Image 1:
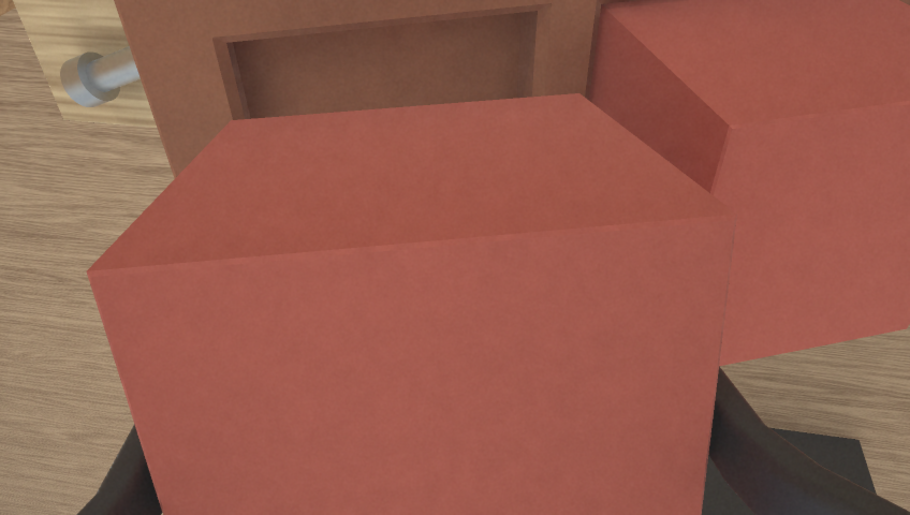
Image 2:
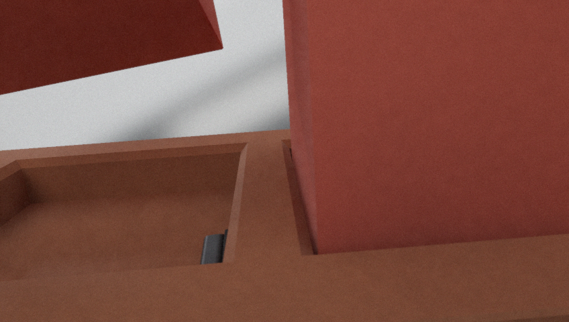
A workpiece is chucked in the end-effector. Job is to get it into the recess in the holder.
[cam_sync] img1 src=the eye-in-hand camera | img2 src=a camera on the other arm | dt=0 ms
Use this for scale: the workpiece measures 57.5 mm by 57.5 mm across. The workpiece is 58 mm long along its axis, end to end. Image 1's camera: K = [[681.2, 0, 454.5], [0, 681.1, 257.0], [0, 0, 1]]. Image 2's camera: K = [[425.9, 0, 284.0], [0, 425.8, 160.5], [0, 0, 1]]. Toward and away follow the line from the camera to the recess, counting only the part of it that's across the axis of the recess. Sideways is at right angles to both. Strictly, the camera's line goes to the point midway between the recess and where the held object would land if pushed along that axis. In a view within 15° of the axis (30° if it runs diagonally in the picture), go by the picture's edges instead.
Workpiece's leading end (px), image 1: (421, 263)
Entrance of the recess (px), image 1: (399, 164)
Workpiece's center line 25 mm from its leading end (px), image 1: (427, 333)
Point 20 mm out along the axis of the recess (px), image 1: (417, 220)
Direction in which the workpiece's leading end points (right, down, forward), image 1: [-0.08, -0.41, 0.91]
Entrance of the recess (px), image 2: (88, 193)
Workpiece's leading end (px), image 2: (42, 42)
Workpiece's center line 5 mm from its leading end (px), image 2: (36, 14)
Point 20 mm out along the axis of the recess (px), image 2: (66, 94)
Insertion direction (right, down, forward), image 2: [0.06, 0.95, 0.30]
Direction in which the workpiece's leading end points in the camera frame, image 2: [0.20, 0.98, 0.02]
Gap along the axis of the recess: 29.7 mm
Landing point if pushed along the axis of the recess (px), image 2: (77, 198)
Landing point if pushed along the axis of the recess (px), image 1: (395, 174)
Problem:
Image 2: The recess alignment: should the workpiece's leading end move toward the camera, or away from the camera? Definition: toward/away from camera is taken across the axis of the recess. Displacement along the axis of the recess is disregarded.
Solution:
Away
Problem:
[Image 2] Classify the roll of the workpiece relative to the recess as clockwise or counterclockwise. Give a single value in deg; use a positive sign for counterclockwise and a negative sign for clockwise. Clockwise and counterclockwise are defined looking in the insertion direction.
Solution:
0
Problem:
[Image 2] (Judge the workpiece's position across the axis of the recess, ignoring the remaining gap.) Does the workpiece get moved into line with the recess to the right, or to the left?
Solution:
right
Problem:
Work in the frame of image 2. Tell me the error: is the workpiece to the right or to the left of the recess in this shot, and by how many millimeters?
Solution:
To the left, 2.1 millimeters
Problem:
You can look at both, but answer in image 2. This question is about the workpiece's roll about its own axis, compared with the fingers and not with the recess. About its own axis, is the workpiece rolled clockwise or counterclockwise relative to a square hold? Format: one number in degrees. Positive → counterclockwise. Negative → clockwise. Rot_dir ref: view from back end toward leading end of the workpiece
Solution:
0
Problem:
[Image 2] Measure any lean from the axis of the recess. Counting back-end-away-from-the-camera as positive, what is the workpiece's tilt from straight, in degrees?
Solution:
18 degrees
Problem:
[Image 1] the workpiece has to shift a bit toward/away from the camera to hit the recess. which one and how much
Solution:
toward, 2.2 mm
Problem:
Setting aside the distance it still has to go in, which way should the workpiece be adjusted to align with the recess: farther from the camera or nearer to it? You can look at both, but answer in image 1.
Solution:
Nearer
